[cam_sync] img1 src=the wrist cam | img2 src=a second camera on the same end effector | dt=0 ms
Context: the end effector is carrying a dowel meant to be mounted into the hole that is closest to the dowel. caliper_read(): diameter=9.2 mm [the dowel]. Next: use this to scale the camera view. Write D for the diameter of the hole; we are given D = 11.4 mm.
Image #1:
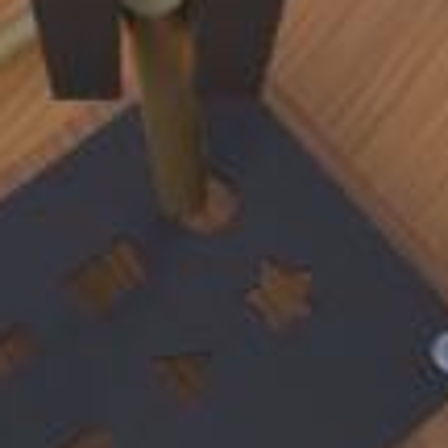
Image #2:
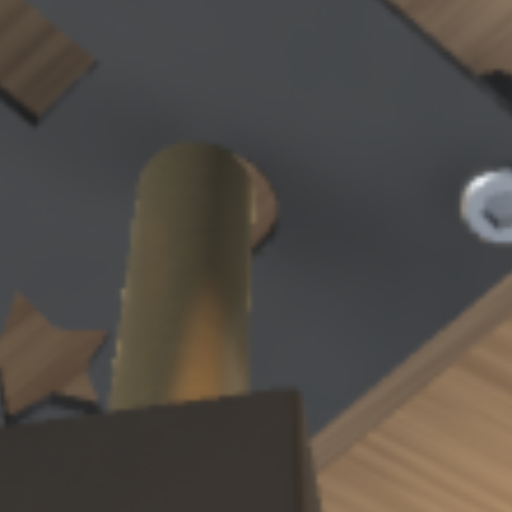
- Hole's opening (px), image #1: (203, 201)
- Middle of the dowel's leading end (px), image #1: (183, 195)
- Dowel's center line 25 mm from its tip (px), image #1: (174, 132)
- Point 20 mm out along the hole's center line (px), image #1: (208, 160)
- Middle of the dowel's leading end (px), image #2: (195, 194)
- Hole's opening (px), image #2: (207, 211)
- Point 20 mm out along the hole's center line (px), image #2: (187, 346)
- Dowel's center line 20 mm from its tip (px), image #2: (186, 308)
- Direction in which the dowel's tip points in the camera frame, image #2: [0.09, -0.39, 0.92]
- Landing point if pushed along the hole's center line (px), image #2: (198, 172)
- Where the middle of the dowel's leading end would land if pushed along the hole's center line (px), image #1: (183, 202)
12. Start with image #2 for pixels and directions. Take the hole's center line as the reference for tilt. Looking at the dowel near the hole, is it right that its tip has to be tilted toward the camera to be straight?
Yes
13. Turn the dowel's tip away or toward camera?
toward
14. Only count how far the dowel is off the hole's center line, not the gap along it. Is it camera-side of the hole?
Yes.
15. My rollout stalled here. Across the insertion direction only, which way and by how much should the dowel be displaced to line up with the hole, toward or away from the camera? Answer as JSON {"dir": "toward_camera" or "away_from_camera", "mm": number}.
{"dir": "away_from_camera", "mm": 3.5}
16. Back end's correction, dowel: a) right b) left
b
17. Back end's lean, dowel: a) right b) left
a
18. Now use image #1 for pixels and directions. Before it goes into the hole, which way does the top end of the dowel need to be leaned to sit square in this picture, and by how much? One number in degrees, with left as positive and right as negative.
-5°
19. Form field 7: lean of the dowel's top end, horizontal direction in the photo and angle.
Left, 5°
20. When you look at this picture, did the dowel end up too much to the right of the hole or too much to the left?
left
